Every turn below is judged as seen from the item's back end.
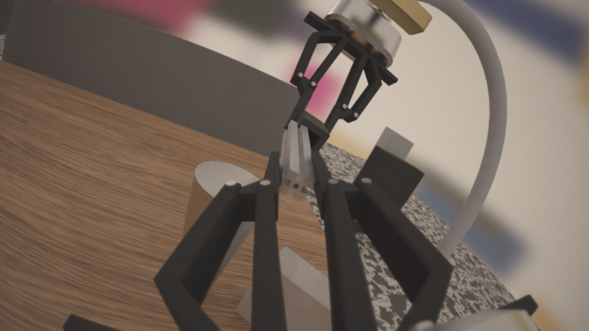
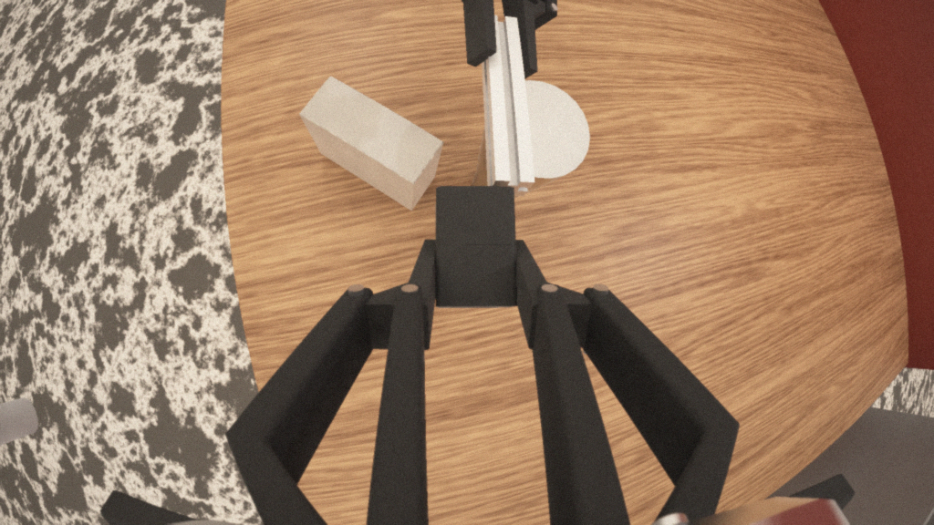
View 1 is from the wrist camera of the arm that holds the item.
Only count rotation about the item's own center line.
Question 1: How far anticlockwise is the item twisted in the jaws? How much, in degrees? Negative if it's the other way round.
-27
